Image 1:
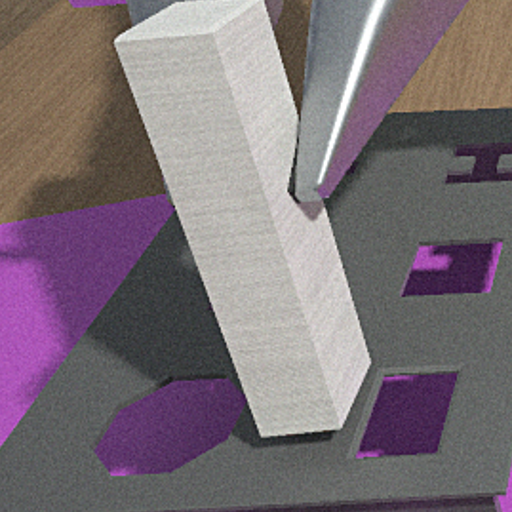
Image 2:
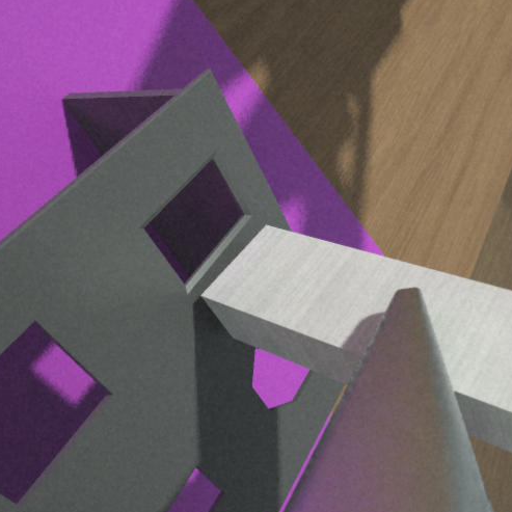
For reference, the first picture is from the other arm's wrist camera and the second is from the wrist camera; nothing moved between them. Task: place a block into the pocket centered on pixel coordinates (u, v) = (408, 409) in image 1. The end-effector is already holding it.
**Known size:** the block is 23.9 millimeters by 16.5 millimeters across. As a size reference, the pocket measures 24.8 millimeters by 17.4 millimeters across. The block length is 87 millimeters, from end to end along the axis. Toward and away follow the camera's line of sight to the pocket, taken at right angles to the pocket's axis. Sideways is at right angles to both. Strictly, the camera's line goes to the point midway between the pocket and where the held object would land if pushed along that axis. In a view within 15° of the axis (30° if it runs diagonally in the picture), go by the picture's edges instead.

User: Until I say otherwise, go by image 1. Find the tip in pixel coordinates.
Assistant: x=319, y=400
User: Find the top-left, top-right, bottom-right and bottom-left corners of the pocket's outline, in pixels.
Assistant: x=382, y=371, x=458, y=367, x=435, y=450, x=352, y=455
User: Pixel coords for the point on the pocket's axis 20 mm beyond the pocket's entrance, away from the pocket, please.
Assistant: x=386, y=343
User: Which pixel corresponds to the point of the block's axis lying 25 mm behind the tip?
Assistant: x=287, y=304
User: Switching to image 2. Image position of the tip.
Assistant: x=247, y=280
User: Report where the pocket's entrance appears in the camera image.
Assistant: x=202, y=221
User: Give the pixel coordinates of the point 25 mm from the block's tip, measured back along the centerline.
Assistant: x=325, y=306
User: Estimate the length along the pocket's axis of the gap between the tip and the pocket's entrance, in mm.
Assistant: 3.5
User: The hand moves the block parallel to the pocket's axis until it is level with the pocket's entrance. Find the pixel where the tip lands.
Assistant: x=236, y=278
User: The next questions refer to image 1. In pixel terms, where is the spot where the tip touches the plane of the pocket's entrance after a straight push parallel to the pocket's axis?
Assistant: x=324, y=411
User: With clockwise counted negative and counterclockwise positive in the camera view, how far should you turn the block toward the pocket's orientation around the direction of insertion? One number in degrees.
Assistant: -2°
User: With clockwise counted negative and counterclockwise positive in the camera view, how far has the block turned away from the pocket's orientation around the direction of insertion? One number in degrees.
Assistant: +2°
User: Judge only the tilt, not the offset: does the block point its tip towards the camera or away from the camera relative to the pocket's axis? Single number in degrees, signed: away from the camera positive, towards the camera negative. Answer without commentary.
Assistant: -9
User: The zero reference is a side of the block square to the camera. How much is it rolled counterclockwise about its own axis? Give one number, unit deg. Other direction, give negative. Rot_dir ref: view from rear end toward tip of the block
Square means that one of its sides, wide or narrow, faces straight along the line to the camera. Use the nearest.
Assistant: -26
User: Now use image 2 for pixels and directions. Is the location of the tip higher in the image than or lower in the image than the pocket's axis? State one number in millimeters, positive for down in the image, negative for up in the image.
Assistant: 12.8
